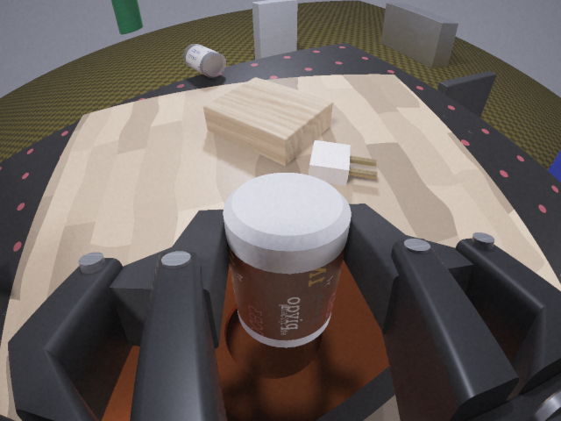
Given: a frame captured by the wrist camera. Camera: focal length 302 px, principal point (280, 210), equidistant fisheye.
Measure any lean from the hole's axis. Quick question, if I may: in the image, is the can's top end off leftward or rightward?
It is off 2° rightward.

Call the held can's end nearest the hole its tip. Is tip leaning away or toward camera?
toward

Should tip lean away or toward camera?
away

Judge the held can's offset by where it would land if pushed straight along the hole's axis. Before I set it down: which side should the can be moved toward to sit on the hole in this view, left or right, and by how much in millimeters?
Left, 4.0 millimeters

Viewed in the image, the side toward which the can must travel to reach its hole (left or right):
Left
